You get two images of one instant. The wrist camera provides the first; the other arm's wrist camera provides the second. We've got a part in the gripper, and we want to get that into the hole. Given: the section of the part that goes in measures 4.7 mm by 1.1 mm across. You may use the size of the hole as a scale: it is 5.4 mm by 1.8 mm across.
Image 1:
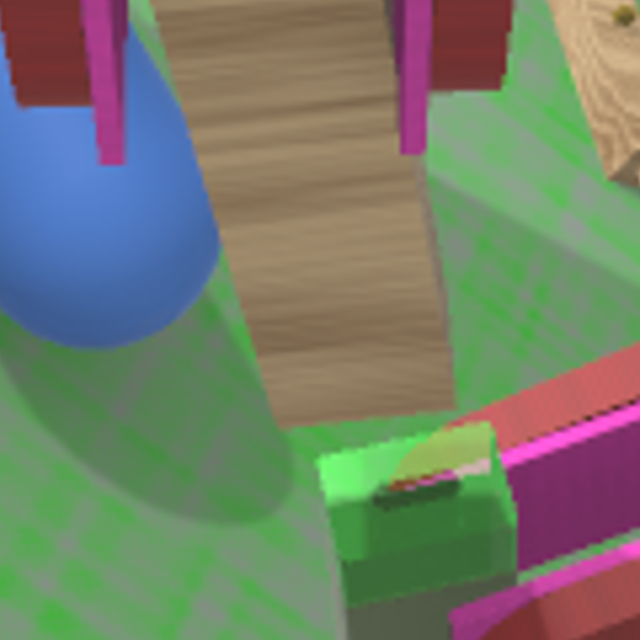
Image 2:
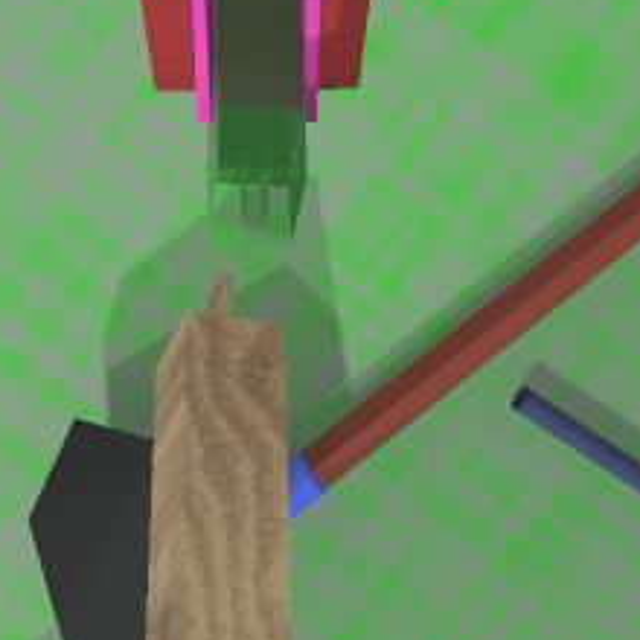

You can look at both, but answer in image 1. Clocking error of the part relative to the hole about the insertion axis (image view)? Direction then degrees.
CW 9 deg

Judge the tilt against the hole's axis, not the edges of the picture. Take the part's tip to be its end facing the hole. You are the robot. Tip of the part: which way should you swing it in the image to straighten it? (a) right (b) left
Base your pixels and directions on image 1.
b

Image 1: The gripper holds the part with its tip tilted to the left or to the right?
The tip is tilted to the right.

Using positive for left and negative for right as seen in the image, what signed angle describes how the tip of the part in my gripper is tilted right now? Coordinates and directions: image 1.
-4°

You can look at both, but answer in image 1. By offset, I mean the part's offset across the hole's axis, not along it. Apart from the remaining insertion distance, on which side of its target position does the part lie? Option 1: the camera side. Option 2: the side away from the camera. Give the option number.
2

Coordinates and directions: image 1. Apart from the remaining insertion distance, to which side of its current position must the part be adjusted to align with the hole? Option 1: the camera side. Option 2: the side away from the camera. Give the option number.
1

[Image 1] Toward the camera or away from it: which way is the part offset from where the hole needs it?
Away

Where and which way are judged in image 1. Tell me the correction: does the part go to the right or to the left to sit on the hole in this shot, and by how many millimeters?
To the right, 2 millimeters

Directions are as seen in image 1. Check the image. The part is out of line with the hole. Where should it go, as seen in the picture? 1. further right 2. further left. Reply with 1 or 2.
1

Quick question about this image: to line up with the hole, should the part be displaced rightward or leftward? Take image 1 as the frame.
It should be displaced rightward.
